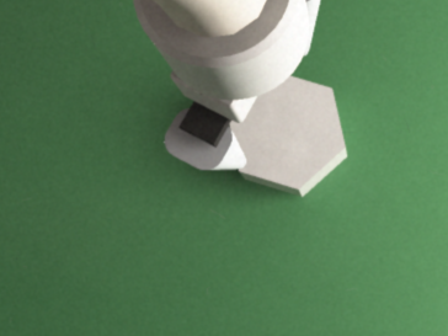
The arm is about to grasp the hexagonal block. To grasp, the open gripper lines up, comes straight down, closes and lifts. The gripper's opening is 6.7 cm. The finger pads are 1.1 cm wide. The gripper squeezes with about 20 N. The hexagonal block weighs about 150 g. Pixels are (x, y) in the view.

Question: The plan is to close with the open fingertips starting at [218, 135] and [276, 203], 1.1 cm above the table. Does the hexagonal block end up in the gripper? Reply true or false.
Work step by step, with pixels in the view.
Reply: Way in: clear.
The fingers overlap it by 2.2 cm from their tips.
They meet a corner or a slope.
That's too steep for friction to hold.
Answer: false
